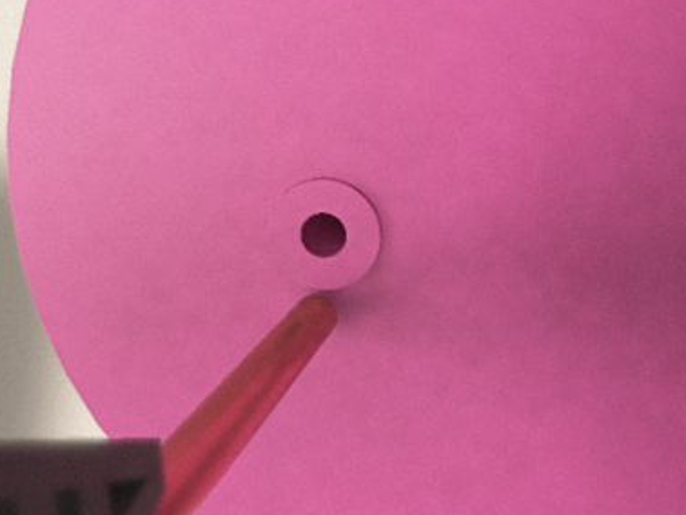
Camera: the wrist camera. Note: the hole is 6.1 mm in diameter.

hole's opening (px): [323, 235]
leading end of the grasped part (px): [316, 315]
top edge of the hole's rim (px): [322, 212]
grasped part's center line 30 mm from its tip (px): [207, 443]
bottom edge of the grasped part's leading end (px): [316, 337]
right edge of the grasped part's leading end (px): [337, 316]
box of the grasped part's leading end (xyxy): [294, 294, 337, 337]
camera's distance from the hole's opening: 9.5 cm
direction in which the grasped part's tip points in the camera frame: [0.13, -0.14, 0.98]
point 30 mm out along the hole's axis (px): [249, 335]
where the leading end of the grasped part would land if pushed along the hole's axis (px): [316, 314]

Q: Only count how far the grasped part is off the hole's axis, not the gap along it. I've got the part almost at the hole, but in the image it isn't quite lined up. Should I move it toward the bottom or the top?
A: top

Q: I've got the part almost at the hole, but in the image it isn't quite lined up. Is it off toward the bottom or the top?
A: bottom

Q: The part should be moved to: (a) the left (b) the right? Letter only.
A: b

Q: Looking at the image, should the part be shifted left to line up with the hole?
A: No

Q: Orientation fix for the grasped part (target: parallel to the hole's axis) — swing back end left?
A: no

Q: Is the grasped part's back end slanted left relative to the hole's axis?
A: yes
